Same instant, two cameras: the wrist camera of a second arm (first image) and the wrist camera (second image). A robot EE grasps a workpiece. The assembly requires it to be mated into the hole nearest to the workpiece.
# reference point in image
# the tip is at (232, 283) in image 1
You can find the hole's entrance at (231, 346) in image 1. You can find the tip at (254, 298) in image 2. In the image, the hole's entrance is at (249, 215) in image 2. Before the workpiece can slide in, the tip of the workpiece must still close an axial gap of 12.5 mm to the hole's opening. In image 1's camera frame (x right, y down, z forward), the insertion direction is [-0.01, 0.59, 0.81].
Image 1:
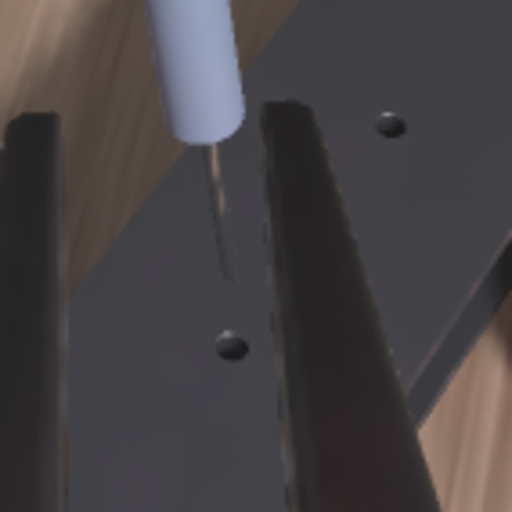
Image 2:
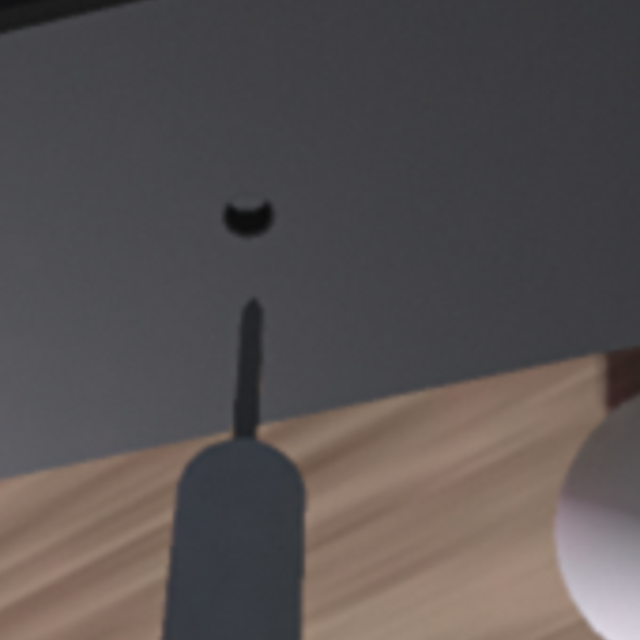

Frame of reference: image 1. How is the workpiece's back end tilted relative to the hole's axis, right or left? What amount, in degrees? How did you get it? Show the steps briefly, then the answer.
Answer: Tip at (232, 283)
30 mm back along its center line: (203, 110)
If it were straight, that would be at (249, 121)
The difference has a component of 46.8 px left
At about 9.46 px/mm, that's 46.8 / 9.46 = 4.9 mm
Its back end leans asin(4.9 / 30) = 9° that way, so its tip points right
=> 9 deg left

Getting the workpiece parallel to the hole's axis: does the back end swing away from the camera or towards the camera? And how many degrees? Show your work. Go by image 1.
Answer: If it were straight, the workpiece would be seen about 35° from end-on
It's seen about 38° from end-on
Its back end leans 38 - 35 = 3° away from the camera, so its tip points towards the camera
=> 3 deg towards
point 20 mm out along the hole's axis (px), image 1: (242, 249)
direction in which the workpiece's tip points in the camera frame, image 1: [0.15, 0.63, 0.76]
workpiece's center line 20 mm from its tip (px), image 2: (245, 427)
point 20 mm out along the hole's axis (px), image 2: (260, 368)
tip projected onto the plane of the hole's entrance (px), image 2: (247, 205)
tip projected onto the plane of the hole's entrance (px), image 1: (225, 342)

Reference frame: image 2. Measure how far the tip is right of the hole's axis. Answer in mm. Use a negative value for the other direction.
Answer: -0.1

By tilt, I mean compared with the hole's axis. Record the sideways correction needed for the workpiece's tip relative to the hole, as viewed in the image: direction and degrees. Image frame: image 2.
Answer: Left, 3°
